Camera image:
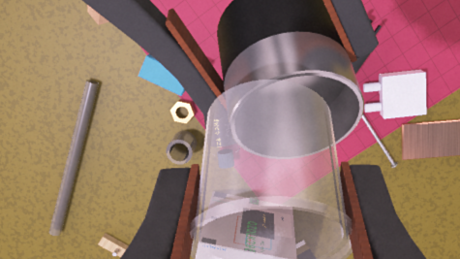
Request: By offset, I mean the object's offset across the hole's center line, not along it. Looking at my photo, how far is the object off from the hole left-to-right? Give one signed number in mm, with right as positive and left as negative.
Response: -7.1 mm

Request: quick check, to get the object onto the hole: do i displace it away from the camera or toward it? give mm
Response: away from the camera, 10.1 mm

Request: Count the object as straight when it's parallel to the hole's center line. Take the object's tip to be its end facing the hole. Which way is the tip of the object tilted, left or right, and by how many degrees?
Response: Right, 8 degrees
